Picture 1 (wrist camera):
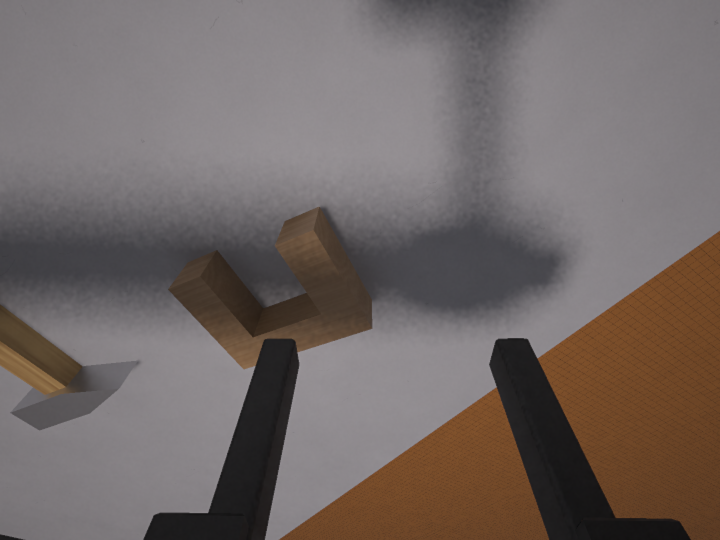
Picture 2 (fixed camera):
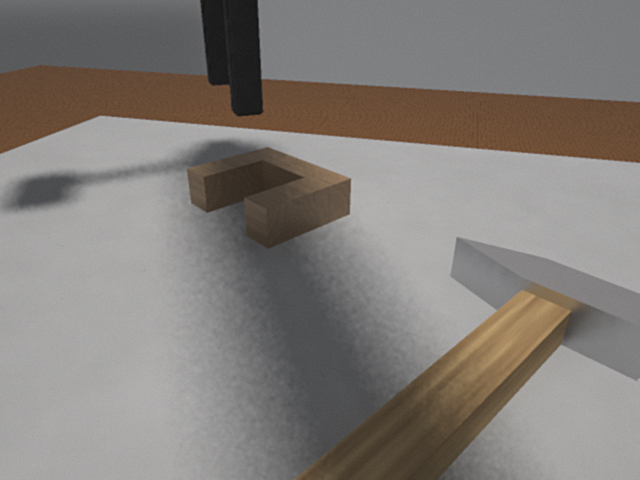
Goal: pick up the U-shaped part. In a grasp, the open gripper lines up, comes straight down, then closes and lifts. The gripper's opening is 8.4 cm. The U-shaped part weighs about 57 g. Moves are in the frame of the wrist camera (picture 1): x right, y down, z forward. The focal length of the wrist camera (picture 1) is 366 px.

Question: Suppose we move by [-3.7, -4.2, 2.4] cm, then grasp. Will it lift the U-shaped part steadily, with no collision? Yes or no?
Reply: Yes

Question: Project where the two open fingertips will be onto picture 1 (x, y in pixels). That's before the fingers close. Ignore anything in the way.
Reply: [234, 257] and [400, 256]

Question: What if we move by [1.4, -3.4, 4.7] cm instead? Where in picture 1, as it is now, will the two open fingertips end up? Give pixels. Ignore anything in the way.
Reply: [336, 272] and [485, 271]

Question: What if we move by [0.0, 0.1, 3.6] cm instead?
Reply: [309, 337] and [466, 336]
